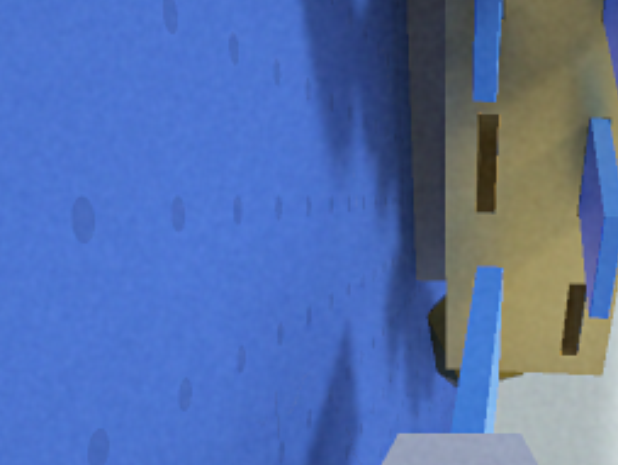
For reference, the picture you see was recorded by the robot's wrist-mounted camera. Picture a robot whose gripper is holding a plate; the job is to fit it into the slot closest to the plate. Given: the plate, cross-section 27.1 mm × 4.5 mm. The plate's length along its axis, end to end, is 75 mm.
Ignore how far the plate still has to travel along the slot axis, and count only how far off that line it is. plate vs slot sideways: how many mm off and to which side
2.6 mm, right
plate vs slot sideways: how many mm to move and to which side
2.6 mm, left
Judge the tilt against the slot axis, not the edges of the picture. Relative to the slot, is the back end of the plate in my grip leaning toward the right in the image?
No
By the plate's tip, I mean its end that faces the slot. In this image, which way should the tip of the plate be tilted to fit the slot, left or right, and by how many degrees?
Left, 2.5 degrees
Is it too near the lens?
Yes
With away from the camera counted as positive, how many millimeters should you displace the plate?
7.9 mm
